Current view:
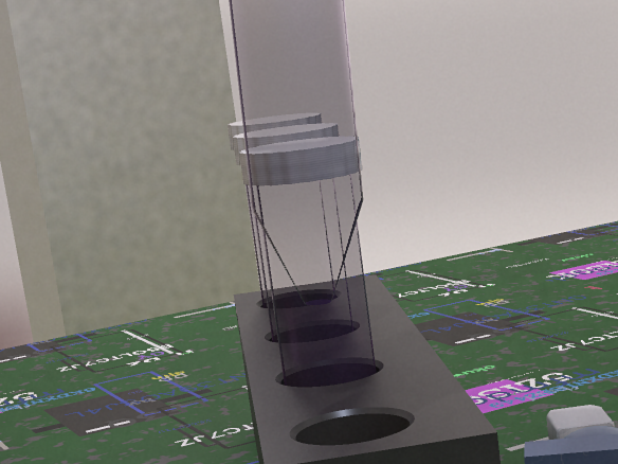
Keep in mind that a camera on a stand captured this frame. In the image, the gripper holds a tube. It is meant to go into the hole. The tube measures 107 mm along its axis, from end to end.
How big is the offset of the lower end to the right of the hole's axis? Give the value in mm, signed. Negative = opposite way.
-4

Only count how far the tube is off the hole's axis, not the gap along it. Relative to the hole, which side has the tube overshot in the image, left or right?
Left

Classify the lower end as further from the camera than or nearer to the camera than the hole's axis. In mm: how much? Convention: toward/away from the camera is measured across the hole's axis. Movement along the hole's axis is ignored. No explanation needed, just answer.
0 mm

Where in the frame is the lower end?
(318, 302)

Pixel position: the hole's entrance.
(352, 425)

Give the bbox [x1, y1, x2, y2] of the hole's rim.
[294, 408, 409, 443]

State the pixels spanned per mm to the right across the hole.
4.4

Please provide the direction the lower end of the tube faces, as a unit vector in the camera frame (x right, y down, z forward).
[0.08, 0.97, 0.25]

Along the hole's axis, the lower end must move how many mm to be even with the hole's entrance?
29 mm

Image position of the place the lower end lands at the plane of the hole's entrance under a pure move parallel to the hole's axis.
(334, 427)

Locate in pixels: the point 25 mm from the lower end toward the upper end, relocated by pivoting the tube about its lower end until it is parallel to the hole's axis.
(303, 189)
